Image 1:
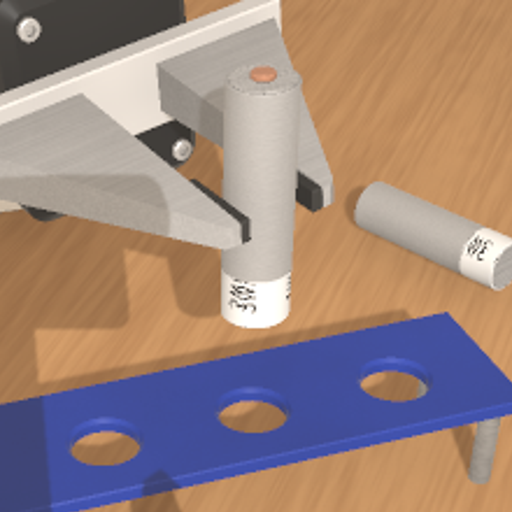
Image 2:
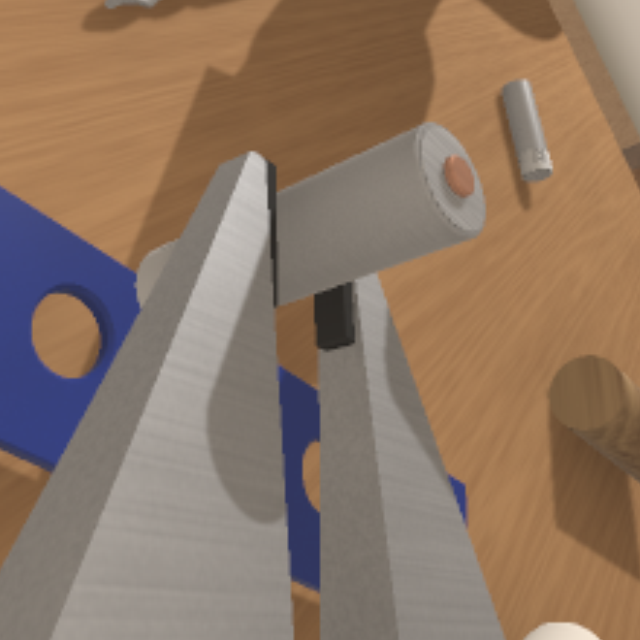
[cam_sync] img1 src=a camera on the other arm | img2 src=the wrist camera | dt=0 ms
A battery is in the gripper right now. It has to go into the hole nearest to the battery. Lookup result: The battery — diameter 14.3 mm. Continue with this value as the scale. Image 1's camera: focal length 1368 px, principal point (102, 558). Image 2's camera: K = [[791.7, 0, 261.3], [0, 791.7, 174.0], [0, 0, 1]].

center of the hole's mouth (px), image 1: (252, 409)
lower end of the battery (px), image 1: (254, 311)
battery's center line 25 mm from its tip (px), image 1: (258, 201)
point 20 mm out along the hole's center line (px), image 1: (255, 332)
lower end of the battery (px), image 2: (171, 293)
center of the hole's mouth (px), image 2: (74, 332)
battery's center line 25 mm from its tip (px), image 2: (292, 244)
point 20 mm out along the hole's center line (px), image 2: (147, 301)
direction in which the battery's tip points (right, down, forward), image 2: [-0.72, 0.35, 0.60]
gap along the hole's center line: 25 mm
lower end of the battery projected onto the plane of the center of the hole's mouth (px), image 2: (75, 332)
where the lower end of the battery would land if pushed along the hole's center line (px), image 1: (251, 409)
